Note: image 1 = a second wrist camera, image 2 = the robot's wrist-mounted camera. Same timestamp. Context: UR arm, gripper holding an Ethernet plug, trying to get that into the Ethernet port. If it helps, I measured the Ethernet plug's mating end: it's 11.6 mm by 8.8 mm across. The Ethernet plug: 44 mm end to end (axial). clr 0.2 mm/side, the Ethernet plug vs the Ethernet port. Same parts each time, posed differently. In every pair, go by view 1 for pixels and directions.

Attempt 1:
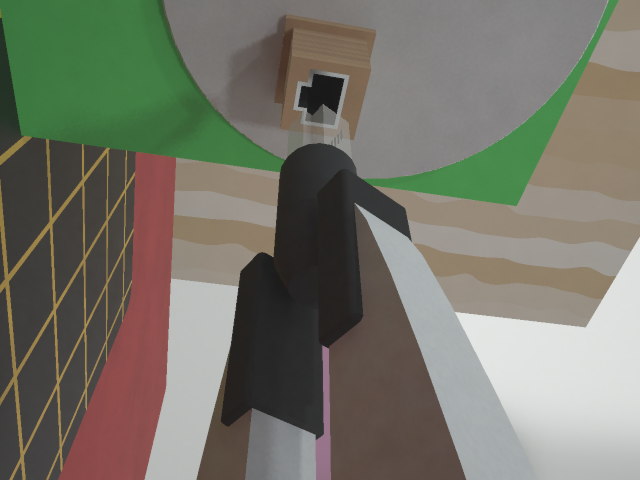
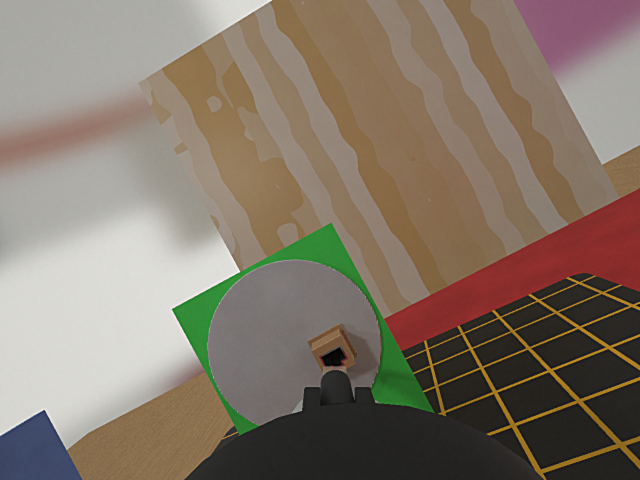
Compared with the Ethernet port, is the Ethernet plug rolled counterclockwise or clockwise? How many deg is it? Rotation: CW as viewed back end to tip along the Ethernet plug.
28.5 degrees clockwise
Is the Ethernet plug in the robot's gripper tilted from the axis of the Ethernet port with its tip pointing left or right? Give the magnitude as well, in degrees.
0.0 degrees
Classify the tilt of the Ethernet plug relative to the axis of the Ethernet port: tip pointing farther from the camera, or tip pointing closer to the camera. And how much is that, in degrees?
0.0 degrees
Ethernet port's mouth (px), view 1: (324, 100)

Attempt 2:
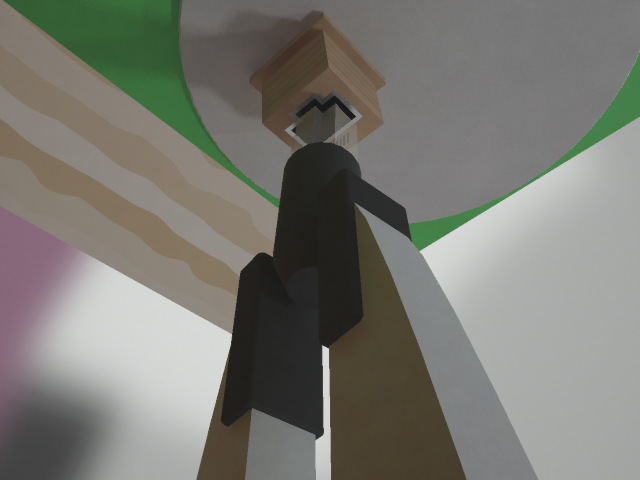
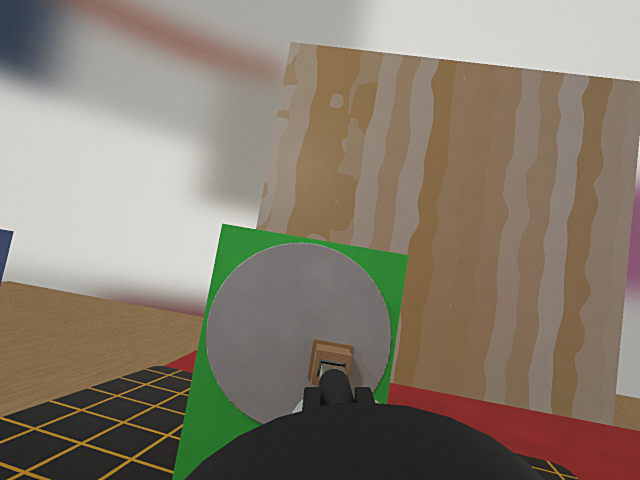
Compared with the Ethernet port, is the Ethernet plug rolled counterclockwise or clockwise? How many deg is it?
0.0 degrees
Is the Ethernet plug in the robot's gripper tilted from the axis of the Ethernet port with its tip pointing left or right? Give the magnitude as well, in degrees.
5.2 degrees right
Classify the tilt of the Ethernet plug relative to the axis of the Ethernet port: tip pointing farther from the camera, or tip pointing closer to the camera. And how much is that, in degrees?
3.7 degrees farther
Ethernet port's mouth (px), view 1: (323, 123)
